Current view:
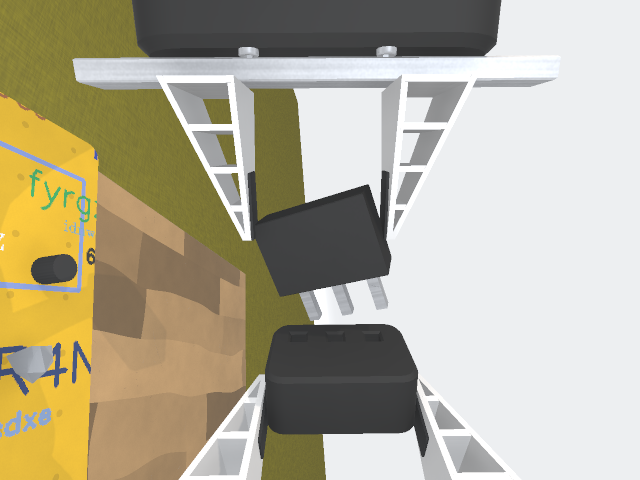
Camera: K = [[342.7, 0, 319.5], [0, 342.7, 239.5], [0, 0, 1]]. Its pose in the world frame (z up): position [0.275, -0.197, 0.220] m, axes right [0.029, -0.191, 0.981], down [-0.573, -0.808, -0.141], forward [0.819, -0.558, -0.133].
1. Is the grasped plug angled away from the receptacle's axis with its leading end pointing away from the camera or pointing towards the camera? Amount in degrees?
away, 2 degrees

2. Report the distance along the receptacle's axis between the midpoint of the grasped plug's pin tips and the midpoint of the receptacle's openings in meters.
0.0046 m

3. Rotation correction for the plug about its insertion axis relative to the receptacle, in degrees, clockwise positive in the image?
-16

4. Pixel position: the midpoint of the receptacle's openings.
(335, 336)

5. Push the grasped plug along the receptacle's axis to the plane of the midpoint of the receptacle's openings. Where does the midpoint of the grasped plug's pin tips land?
(348, 324)

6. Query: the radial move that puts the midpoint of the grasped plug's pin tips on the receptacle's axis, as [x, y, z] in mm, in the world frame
[-7.4, 3.4, -3.9]

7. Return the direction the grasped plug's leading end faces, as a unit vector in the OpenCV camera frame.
[0.33, 0.91, 0.26]

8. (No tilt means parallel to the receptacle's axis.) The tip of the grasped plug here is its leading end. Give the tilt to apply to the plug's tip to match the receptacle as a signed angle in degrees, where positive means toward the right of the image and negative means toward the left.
-19°

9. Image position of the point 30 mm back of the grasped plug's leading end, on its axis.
(318, 231)

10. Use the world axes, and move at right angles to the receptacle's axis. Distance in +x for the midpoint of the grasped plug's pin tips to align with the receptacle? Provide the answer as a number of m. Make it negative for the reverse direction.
-0.0074

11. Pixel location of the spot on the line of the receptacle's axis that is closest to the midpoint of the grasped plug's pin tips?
(335, 323)

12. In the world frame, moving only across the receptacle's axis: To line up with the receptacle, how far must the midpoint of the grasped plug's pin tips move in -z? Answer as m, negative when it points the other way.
0.0039

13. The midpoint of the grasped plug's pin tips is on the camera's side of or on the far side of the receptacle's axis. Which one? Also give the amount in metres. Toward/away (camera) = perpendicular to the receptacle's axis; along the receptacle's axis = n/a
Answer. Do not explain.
far side, 0.0080 m

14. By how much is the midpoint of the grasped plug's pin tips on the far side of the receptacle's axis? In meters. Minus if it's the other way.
0.0080

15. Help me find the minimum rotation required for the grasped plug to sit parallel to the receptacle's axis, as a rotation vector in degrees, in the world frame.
[18, -6, -3]

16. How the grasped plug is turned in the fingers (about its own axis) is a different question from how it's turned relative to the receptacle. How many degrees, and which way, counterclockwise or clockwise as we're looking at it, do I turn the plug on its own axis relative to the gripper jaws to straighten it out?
16 degrees counterclockwise

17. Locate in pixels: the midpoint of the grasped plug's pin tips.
(348, 312)
